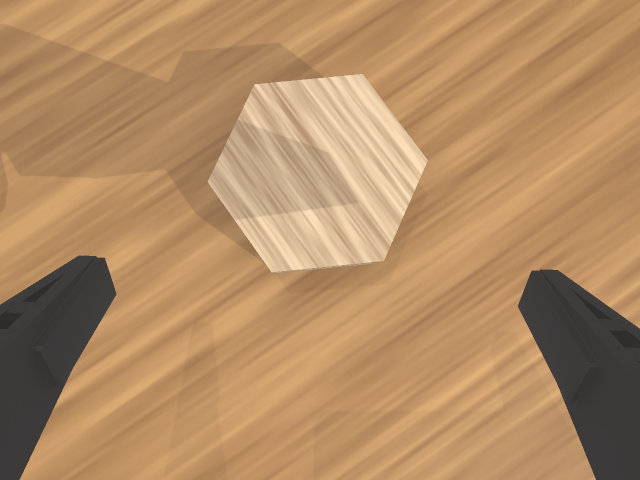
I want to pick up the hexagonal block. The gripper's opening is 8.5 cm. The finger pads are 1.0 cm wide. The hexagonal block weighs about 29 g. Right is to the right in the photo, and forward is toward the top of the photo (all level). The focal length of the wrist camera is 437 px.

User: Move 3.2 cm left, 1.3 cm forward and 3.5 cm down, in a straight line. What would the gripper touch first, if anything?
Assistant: The hexagonal block

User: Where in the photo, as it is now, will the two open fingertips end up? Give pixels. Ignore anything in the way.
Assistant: (61, 230) and (355, 239)
